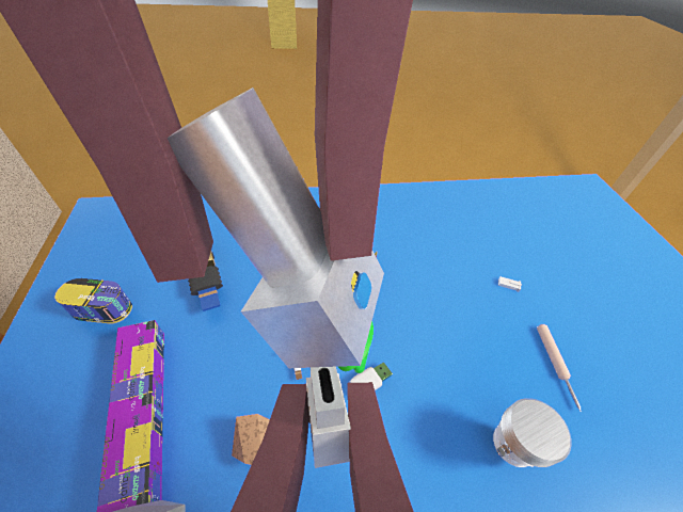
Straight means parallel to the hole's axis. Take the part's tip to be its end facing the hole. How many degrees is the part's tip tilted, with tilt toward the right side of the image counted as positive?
24.9°

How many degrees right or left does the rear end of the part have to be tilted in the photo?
24.9° right.

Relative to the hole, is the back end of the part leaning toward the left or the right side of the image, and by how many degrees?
Toward the left side, 24.9 degrees

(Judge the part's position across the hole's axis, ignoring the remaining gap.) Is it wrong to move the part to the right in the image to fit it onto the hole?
Yes

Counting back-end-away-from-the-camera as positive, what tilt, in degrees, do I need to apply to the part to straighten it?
4.8 degrees

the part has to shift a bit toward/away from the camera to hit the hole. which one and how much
toward, 0.8 mm

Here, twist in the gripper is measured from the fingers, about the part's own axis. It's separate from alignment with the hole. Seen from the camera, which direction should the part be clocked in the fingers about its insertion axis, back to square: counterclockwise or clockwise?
counterclockwise

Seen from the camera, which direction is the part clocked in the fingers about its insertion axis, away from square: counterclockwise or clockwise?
clockwise

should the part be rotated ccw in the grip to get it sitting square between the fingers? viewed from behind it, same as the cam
yes

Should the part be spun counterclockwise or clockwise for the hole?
Counterclockwise

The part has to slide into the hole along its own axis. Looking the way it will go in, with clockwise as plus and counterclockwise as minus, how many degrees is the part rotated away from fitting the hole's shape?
+27.8°

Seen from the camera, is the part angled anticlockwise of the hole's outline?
No
